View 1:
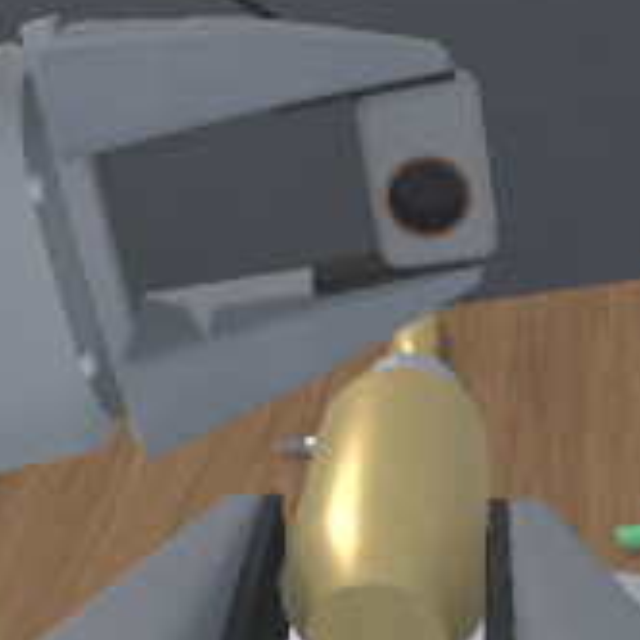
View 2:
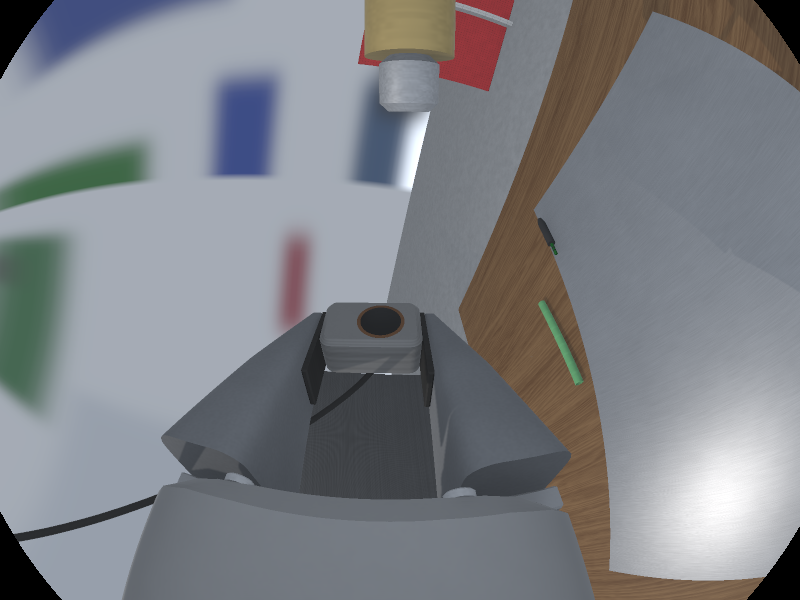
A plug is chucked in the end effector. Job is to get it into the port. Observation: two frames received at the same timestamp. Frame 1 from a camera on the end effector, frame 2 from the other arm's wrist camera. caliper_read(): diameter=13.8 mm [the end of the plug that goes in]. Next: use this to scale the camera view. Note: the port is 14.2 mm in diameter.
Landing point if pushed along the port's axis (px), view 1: [429, 233]
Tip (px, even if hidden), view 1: [411, 392]
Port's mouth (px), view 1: [427, 197]
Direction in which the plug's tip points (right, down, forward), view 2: [-0.01, 0.78, 0.62]
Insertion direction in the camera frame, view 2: [-0.03, 0.79, 0.61]

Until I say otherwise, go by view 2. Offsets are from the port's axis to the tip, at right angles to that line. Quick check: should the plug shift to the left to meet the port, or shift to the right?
It should shift to the left.

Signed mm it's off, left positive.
-7.1 mm
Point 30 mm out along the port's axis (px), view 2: [378, 243]
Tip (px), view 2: [408, 111]
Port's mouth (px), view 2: [380, 320]

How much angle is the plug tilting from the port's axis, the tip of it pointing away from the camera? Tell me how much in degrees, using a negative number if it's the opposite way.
1

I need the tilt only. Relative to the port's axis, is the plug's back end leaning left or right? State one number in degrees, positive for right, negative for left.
-1

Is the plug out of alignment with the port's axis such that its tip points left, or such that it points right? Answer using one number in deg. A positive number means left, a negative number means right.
-1
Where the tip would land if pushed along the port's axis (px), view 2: [401, 322]
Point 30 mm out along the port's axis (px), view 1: [419, 250]

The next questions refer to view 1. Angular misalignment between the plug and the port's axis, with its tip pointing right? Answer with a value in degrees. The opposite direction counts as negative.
1

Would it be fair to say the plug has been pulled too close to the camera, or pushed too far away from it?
pushed

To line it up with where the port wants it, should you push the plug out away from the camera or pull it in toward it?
Pull in
